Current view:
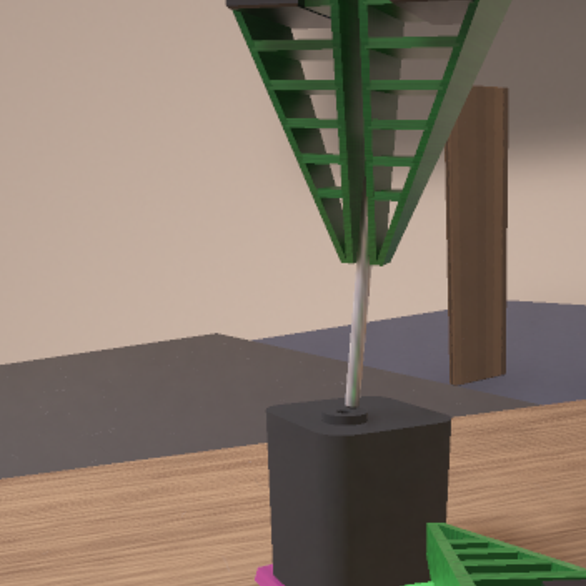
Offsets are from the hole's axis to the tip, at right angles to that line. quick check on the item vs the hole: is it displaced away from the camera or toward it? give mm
away from the camera, 4.2 mm
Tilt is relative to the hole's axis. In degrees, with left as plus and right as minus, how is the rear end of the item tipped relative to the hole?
-5°
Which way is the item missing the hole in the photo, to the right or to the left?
It's missing it to the right.
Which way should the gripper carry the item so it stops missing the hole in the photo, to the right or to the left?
It should carry it to the left.
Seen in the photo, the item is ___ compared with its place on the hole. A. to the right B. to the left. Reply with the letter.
A
